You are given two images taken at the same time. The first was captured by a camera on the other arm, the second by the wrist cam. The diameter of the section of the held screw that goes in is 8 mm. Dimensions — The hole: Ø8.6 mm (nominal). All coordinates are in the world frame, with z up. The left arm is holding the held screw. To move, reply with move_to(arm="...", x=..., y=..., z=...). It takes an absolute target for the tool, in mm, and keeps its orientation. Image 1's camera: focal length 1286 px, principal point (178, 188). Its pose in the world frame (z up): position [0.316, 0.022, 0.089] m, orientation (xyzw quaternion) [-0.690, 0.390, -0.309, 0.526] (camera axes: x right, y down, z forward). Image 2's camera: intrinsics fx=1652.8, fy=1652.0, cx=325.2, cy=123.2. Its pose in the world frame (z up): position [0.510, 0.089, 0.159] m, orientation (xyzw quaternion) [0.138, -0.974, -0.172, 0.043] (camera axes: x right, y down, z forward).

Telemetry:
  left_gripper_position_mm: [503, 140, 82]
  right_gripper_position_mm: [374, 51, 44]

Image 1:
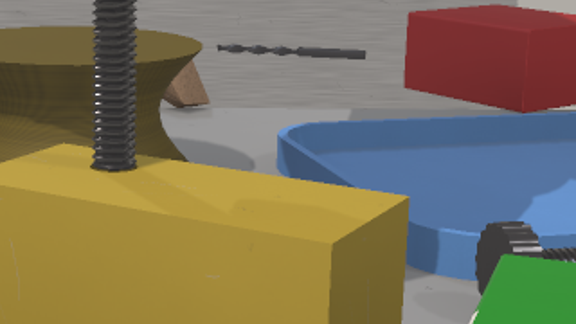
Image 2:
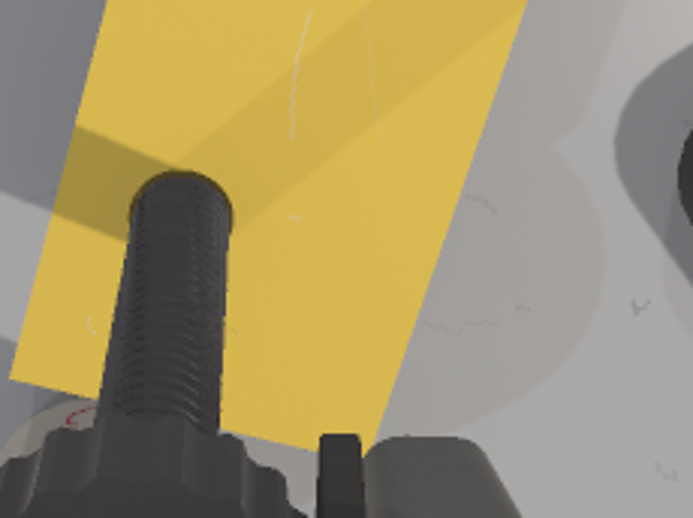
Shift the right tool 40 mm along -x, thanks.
move_to(arm="right", x=334, y=51, z=44)
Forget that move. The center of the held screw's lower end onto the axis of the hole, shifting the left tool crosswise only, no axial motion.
move_to(arm="left", x=503, y=140, z=82)
